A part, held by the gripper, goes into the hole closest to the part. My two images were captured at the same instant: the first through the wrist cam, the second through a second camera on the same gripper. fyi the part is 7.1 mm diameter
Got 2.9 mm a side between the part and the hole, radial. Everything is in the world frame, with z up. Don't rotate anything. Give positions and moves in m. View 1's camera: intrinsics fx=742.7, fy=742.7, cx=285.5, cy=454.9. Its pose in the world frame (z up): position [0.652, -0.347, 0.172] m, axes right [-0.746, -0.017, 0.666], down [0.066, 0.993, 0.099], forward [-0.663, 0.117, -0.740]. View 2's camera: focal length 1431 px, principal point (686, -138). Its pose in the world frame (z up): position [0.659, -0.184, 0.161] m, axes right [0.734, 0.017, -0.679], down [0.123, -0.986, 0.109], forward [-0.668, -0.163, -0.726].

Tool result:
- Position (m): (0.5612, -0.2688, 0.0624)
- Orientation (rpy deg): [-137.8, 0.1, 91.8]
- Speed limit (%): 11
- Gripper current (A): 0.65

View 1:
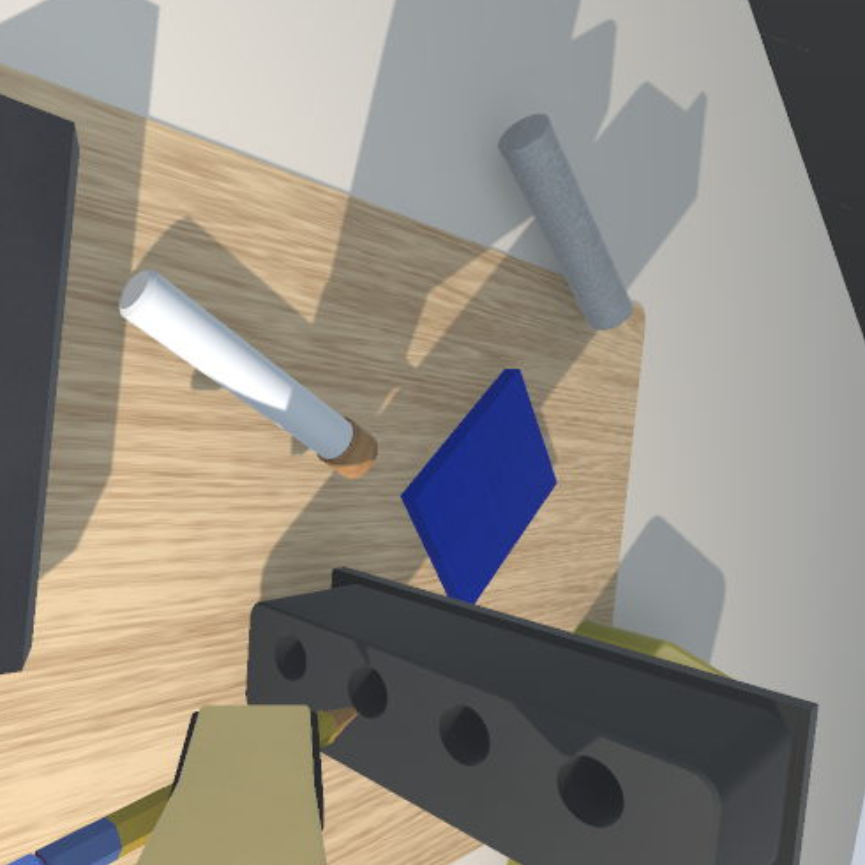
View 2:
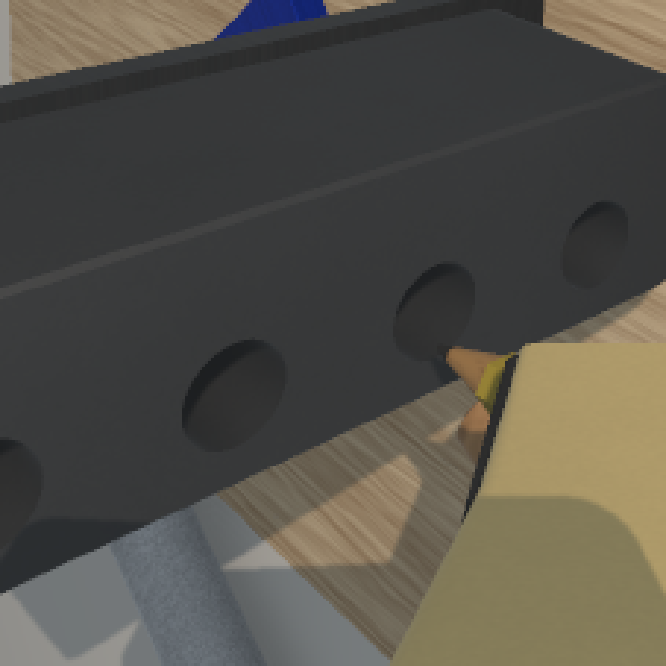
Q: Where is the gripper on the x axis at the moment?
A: 0.5612 m

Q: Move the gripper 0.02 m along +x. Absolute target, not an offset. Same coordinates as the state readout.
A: (0.5812, -0.2688, 0.0624)

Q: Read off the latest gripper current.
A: 0.65 A
